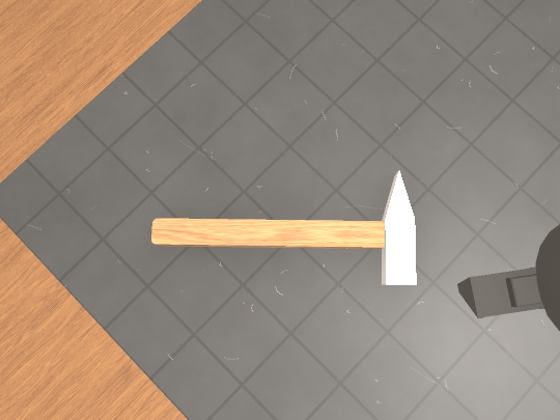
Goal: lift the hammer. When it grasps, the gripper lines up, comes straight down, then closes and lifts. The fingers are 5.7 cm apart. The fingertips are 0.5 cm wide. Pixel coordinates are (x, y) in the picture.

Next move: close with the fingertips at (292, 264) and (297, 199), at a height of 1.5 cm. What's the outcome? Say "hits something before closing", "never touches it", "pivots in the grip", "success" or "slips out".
pivots in the grip
